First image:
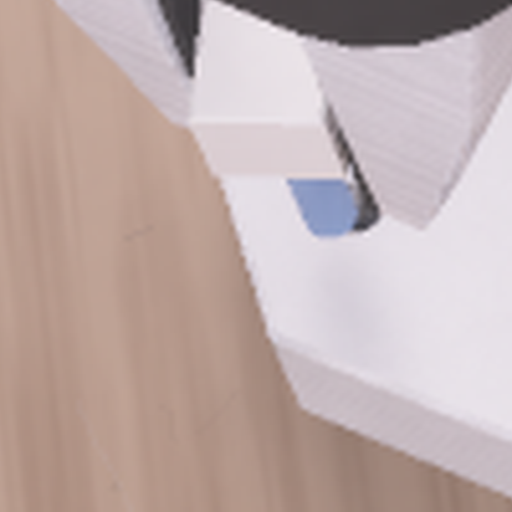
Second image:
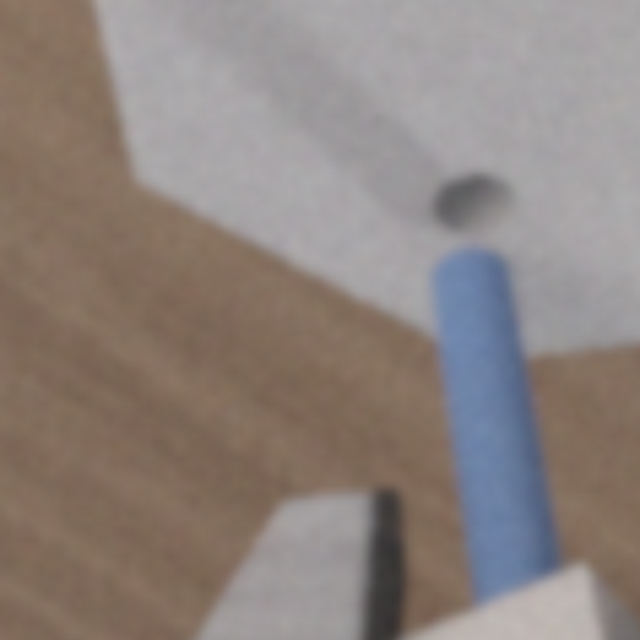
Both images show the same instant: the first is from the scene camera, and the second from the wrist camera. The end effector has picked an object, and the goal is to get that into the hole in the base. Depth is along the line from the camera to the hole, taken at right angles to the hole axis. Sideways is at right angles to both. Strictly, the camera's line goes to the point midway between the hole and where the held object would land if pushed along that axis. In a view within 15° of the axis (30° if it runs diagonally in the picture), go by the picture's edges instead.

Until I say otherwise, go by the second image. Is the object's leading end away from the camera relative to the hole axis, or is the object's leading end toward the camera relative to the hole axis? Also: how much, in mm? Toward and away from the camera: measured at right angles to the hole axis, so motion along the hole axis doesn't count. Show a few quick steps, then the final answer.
The second image: tip at (469, 269), hole at (474, 205)
The first image: tip at (331, 216), hole at (356, 207)
Let g be the gap along the axis, d the offset away from the second image's camera, and s the offset to the right in the second image
s ≈ -0.8 mm
In the second image it looks 4.4 mm out along the axis: 0.71 g + 0.7 d = 4.4
In the first image it looks 0.1 mm out along the axis: 0.46 g - 0.58 d - 0.67 s = 0.1
Solving: g = 3.1 mm, d = 3.2 mm
=> away, 3.2 mm
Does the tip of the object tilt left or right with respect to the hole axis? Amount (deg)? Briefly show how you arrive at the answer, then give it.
Tip at (469, 269)
20 mm back along its center line: (508, 513)
If it were straight, that would be at (487, 503)
The difference has a component of 20.4 px right
At about 15.64 px/mm, that's 20.4 / 15.64 = 1.3 mm
Its back end leans asin(1.3 / 20) = 4° that way, so its tip points left
=> left, 4 degrees
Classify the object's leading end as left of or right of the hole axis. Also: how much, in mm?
left, 0.8 mm
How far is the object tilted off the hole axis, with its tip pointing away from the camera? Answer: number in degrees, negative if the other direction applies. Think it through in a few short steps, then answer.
If it were straight, the object would be seen about 47° from end-on
It's seen about 51° from end-on
Its back end leans 51 - 47 = 4° away from the camera, so its tip points toward the camera
=> -4
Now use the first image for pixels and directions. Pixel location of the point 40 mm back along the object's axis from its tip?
(272, 79)
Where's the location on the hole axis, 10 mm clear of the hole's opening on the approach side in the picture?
(341, 167)
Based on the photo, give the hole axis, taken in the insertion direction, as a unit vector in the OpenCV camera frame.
[-0.01, 0.51, 0.86]
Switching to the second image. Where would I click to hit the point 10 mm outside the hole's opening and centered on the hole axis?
(483, 311)
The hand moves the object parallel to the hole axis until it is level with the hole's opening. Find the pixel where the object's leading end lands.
(466, 237)
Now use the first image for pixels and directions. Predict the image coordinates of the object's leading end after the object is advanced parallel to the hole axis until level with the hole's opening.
(336, 228)
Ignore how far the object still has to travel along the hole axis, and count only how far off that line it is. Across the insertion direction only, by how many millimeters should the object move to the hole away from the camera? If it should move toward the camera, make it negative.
+1.4 mm
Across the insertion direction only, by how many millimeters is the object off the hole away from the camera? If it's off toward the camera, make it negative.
-1.4 mm
